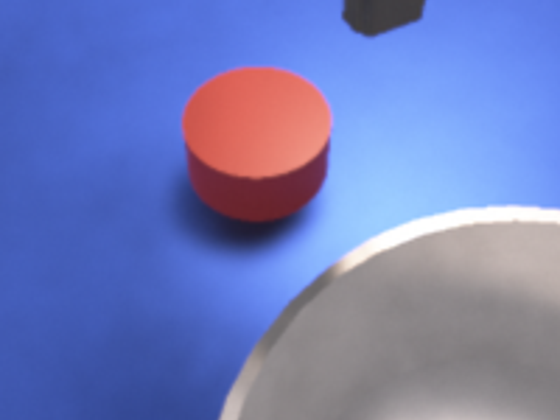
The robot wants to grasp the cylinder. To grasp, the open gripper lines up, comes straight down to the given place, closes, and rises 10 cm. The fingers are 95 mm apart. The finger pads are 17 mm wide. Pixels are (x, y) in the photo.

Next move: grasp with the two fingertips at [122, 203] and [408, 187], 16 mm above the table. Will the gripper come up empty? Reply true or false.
true
